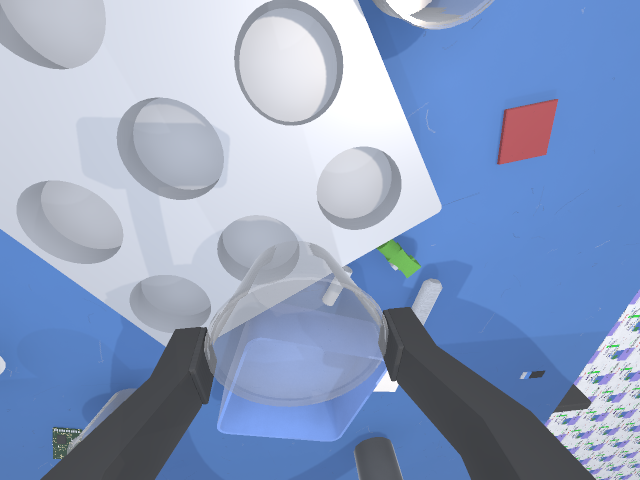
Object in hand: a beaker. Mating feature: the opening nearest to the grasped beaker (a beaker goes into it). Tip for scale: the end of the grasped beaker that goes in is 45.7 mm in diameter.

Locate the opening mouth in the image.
[259, 252]
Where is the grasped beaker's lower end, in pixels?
[295, 280]
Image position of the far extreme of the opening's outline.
[259, 284]
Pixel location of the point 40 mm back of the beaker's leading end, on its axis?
[299, 343]
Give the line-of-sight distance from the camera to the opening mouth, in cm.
18.2 cm
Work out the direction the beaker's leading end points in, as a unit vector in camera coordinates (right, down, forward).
[-0.12, -0.48, 0.87]
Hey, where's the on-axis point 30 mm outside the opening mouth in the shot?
[255, 281]
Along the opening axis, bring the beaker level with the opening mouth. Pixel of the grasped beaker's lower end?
[292, 242]
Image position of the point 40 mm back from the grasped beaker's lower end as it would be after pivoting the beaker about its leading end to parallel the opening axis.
[299, 343]
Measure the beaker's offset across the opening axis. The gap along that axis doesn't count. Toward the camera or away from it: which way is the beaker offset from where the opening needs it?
Toward
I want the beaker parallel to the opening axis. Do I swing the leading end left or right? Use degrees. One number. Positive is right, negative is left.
0
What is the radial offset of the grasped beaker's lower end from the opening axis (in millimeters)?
21.9 mm
